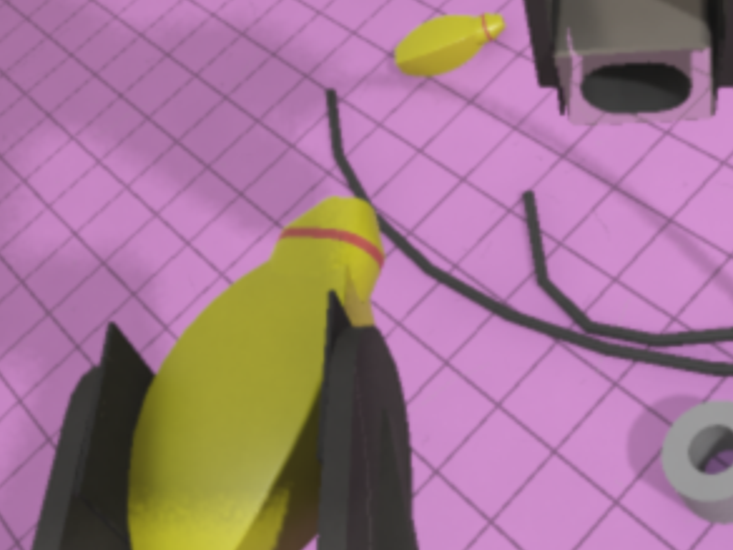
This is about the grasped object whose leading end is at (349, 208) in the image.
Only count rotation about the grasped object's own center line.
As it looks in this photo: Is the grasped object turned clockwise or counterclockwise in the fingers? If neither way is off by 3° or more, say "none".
counterclockwise
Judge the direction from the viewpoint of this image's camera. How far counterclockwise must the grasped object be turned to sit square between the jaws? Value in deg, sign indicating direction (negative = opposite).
-6
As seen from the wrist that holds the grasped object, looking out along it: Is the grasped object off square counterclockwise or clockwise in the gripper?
counterclockwise
